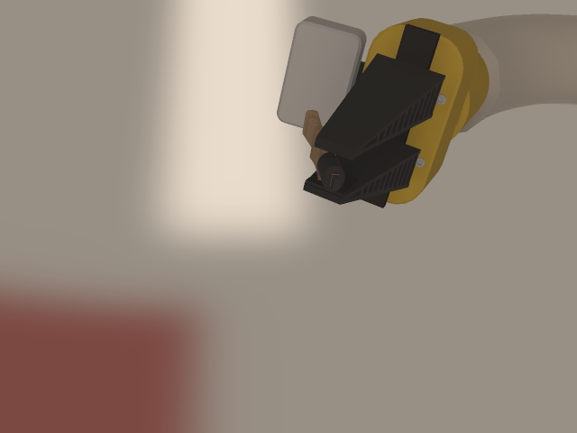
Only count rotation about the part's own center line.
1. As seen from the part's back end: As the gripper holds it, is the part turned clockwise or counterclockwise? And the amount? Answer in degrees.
Clockwise, 4°
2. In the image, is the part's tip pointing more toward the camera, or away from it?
Toward
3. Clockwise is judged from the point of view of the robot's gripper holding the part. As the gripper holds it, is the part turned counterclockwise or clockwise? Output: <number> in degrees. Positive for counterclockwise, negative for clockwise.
-4
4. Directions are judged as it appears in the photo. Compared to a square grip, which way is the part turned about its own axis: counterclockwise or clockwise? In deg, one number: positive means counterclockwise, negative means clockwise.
4
